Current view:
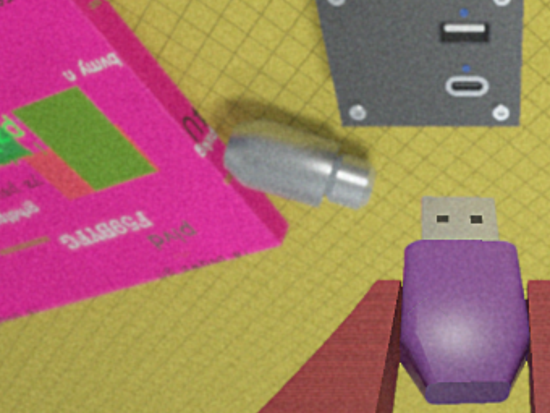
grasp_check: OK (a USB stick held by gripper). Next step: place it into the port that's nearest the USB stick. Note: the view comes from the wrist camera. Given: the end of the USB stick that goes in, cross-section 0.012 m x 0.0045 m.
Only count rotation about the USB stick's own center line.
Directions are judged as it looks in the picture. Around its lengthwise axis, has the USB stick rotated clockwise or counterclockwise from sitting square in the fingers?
clockwise
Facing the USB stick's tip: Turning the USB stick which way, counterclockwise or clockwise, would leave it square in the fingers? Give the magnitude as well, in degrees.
clockwise, 6°
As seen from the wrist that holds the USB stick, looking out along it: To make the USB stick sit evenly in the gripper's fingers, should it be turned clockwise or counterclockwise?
counterclockwise
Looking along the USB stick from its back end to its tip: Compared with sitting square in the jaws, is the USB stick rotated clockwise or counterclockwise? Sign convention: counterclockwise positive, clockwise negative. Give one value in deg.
-6
